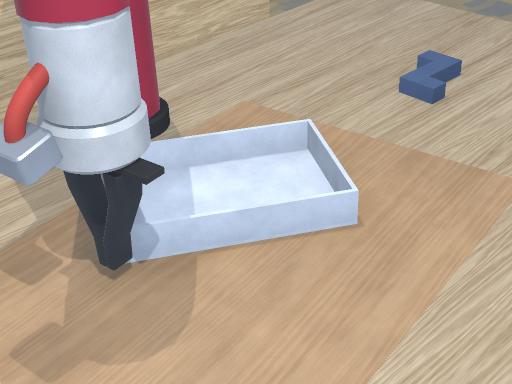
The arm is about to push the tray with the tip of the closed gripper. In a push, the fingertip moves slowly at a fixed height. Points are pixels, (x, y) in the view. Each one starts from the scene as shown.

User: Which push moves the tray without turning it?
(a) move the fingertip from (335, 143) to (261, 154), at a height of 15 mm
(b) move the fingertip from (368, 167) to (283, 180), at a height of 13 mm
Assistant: (b)

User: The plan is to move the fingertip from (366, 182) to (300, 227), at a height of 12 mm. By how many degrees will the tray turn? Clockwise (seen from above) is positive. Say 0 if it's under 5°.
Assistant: 29

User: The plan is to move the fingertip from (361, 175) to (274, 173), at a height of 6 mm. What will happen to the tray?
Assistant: It slides, and turns counterclockwise by about 15° (seen from above).

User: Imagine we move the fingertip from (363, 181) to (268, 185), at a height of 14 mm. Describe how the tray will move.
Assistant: It slides along with almost no turn.

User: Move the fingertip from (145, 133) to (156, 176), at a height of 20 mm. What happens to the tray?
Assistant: It slides, and turns counterclockwise by about 20° (seen from above).

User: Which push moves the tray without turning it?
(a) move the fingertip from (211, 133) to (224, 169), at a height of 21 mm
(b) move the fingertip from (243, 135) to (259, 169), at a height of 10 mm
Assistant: (a)

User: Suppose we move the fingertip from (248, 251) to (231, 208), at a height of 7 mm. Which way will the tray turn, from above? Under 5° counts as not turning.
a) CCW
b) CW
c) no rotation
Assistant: c

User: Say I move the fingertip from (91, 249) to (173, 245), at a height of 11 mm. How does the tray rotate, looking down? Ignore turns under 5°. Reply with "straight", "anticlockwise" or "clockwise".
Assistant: anticlockwise

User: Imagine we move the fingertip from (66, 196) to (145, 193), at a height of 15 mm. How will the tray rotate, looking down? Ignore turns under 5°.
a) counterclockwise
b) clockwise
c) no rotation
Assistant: c

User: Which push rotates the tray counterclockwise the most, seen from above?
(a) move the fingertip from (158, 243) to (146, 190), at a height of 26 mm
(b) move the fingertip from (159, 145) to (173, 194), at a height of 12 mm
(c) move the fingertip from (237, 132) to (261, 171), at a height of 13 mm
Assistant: (b)
